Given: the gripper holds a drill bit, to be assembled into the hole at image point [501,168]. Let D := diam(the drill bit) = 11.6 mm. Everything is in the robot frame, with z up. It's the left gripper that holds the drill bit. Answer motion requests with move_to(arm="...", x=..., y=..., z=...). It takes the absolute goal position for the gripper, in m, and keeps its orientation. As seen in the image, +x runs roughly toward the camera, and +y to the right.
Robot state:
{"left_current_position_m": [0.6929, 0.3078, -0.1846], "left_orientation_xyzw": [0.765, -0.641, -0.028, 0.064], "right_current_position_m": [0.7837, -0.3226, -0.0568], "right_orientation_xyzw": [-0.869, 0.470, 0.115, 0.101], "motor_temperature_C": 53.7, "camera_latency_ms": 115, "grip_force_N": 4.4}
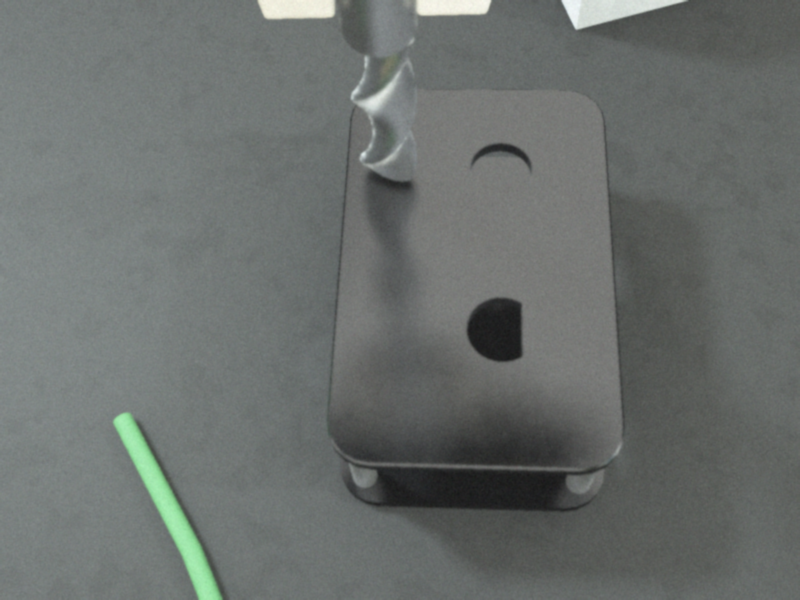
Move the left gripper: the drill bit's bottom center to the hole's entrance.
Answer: move_to(arm="left", x=0.6890, y=0.3309, z=-0.1873)
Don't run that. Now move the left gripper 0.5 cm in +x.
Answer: move_to(arm="left", x=0.6979, y=0.3078, z=-0.1846)
